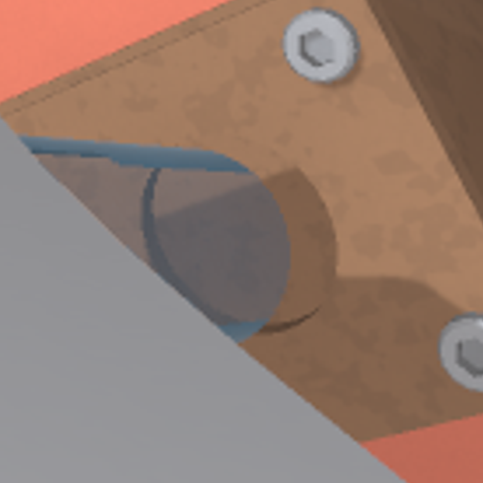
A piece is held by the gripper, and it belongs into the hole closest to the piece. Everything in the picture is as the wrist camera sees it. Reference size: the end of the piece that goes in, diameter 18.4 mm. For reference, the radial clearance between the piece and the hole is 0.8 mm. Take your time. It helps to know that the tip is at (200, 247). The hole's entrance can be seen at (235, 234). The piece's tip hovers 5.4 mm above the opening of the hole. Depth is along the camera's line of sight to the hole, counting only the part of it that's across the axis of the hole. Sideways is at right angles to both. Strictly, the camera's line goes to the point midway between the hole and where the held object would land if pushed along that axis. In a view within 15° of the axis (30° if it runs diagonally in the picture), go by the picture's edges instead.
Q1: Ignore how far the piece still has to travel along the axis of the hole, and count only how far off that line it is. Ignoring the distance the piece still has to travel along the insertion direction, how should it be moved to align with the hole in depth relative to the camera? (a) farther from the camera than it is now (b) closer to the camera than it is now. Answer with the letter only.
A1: b

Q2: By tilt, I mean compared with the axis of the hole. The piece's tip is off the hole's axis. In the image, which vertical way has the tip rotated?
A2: Down

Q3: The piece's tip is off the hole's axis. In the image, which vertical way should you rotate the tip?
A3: Up

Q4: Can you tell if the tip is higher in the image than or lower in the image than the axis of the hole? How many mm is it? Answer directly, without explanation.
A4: 1 mm higher

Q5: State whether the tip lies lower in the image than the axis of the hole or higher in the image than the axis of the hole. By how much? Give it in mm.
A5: 1 mm higher

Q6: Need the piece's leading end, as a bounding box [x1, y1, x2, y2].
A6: [121, 159, 284, 338]

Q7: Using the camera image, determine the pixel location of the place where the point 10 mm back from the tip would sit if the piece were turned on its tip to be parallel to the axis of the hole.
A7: (155, 285)

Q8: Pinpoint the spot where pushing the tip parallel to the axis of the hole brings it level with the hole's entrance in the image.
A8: (222, 229)
